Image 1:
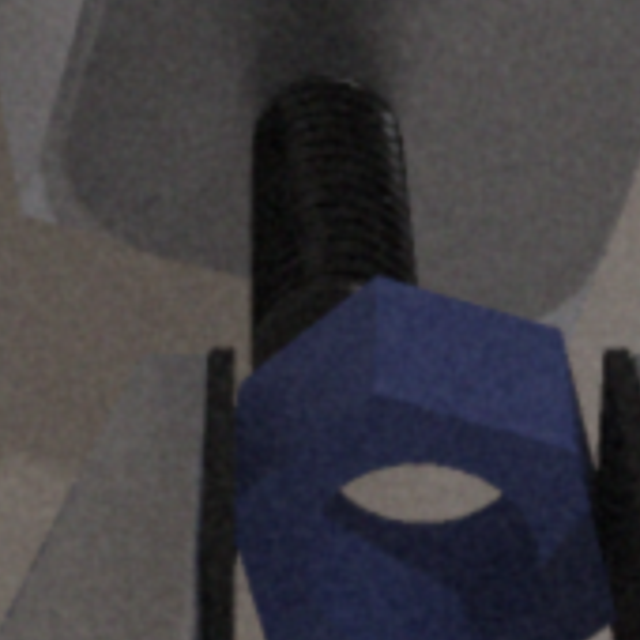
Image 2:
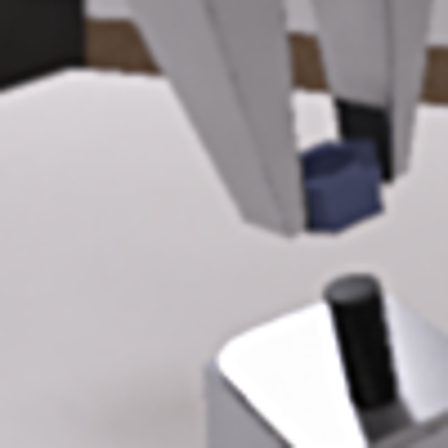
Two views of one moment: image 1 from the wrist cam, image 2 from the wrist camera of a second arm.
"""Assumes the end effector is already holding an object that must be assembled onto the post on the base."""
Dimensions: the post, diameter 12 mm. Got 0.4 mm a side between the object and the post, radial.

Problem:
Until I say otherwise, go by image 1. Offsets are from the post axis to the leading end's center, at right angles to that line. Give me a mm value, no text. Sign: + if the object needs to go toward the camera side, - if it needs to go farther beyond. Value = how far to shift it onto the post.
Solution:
-5.2

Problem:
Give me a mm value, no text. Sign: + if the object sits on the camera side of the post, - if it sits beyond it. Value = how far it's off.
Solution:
5.2

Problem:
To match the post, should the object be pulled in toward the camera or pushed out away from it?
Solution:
Pushed out

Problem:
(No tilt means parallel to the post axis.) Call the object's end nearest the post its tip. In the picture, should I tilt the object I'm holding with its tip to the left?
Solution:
Yes

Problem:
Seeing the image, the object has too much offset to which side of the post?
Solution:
The right
